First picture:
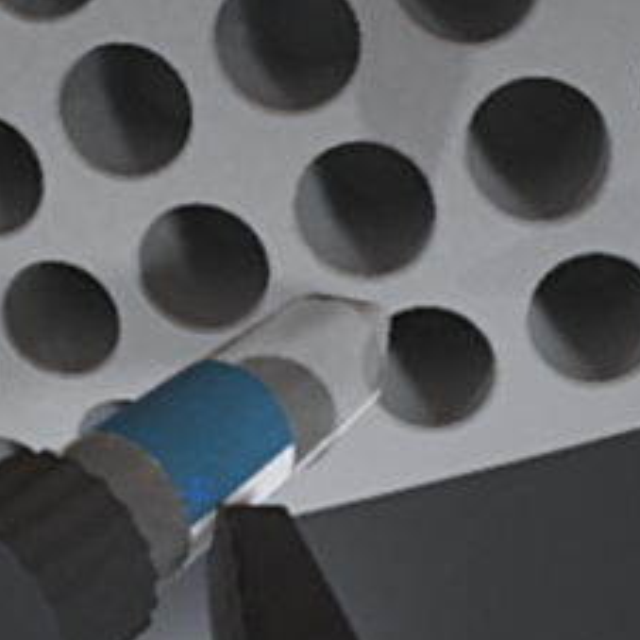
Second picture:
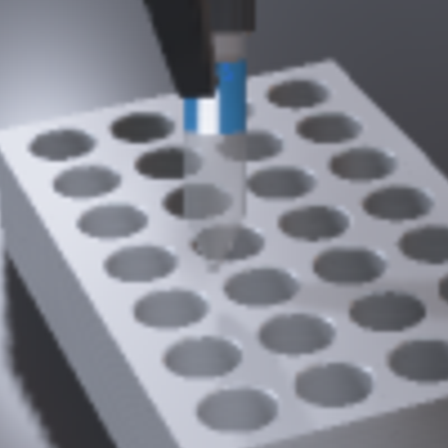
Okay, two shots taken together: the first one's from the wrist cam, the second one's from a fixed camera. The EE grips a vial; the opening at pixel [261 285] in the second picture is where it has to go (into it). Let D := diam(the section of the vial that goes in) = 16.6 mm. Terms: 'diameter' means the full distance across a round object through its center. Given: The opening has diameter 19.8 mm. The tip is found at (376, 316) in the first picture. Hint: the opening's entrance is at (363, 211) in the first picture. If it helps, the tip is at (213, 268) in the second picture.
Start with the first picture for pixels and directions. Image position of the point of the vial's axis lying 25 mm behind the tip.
(283, 388)

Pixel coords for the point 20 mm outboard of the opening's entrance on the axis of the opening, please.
(345, 267)

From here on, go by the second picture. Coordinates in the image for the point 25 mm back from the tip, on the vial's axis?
(214, 175)

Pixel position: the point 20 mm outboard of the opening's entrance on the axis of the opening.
(258, 220)

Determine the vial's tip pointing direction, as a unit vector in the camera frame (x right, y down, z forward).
[-0.01, 0.99, 0.14]

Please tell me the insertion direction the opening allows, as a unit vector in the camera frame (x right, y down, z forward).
[0.05, 0.88, 0.46]

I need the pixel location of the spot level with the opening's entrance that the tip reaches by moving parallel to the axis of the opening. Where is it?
(215, 291)

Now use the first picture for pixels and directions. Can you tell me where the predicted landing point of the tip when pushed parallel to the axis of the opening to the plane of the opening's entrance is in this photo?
(381, 295)

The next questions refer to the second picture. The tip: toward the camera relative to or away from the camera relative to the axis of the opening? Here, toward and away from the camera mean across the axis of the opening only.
Toward

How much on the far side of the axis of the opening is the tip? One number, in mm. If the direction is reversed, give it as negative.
-1.6

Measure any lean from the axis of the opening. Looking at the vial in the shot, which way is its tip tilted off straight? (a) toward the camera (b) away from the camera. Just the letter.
a

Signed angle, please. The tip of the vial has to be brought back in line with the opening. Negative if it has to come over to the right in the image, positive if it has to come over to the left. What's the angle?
-4°

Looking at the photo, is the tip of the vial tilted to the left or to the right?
To the left.

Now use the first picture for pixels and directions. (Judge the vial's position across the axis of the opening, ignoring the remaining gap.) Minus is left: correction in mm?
-5.4 mm
